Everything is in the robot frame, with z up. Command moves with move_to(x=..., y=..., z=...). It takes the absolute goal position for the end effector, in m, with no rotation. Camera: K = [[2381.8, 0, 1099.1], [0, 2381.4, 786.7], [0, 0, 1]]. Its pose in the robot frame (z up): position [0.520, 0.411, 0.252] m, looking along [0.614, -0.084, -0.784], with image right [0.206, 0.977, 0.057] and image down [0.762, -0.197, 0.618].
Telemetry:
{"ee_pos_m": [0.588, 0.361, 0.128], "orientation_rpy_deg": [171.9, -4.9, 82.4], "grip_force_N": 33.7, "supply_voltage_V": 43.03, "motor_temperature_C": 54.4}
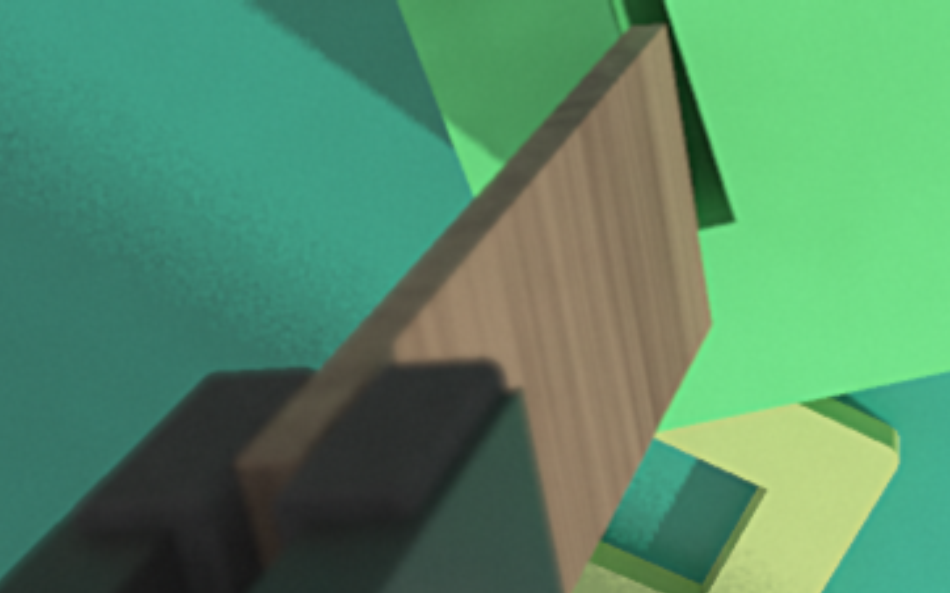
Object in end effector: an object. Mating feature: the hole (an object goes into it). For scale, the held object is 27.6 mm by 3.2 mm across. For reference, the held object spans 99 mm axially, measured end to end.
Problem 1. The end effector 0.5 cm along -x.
move_to(x=0.583, y=0.361, z=0.128)
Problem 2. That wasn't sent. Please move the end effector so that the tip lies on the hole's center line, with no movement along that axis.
move_to(x=0.580, y=0.362, z=0.128)
